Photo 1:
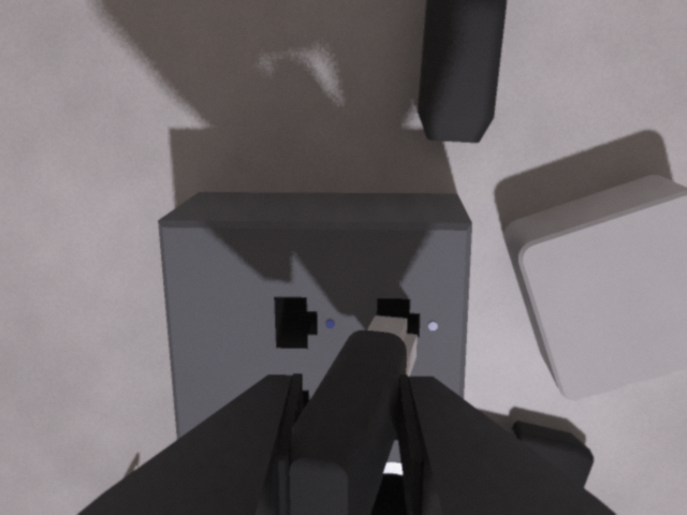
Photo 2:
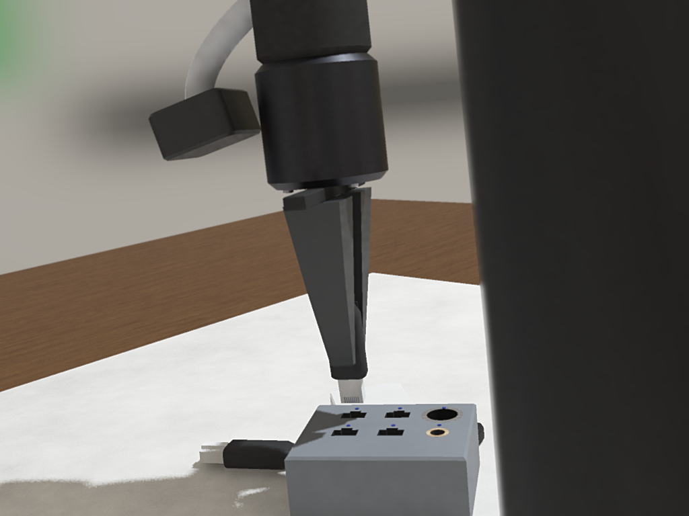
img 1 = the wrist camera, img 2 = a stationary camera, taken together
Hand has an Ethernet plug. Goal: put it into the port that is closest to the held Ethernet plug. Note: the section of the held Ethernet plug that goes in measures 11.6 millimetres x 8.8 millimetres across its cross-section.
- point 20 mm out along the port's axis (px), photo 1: [393, 364]
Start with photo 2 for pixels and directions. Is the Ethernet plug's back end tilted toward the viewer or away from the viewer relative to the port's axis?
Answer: toward
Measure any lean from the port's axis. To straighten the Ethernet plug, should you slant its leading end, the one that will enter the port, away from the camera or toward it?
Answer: toward
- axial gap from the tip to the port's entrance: 8.3 mm
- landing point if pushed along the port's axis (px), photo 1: [390, 327]
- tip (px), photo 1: [390, 342]
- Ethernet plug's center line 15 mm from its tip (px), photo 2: [349, 374]
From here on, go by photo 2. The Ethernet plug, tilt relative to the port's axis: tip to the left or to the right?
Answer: right
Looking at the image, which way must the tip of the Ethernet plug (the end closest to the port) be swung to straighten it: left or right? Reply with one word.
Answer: left
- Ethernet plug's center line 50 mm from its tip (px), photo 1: [326, 484]
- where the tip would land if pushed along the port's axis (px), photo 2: [354, 415]
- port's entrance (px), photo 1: [393, 324]
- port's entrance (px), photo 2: [353, 415]
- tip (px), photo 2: [353, 400]
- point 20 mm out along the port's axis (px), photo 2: [350, 377]
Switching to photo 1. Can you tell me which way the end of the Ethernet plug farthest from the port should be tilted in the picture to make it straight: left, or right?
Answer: Right
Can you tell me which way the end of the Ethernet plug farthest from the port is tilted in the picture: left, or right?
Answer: Left
